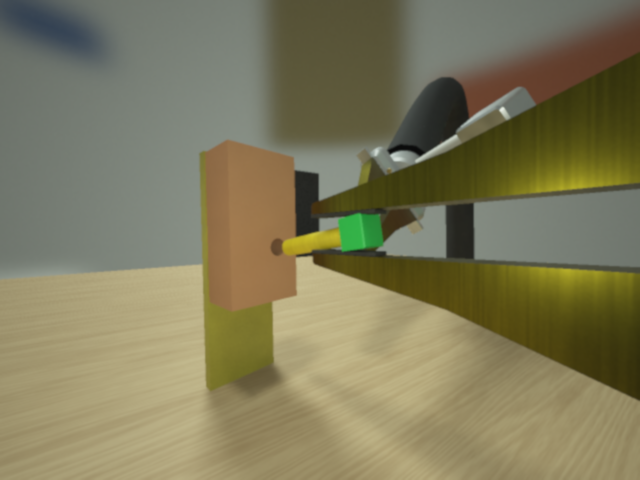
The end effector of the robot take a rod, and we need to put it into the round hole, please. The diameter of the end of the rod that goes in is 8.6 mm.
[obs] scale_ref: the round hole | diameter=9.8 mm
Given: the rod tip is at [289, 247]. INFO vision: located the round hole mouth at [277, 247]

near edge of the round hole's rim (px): [270, 246]
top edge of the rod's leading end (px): [288, 239]
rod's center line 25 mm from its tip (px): [320, 241]
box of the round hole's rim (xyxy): [270, 238, 284, 255]
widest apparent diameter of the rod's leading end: 16 px
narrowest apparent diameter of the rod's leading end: 13 px
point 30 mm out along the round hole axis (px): [315, 248]
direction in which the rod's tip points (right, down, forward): [-0.67, 0.14, 0.72]
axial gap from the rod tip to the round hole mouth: 10 mm
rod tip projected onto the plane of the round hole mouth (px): [277, 247]
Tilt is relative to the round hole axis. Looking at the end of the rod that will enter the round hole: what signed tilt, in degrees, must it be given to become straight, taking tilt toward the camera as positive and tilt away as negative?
3°
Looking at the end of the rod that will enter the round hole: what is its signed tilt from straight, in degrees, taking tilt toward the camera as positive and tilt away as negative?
-3°
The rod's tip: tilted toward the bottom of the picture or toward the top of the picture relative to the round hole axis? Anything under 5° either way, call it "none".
down
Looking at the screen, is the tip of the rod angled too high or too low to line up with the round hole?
Too low
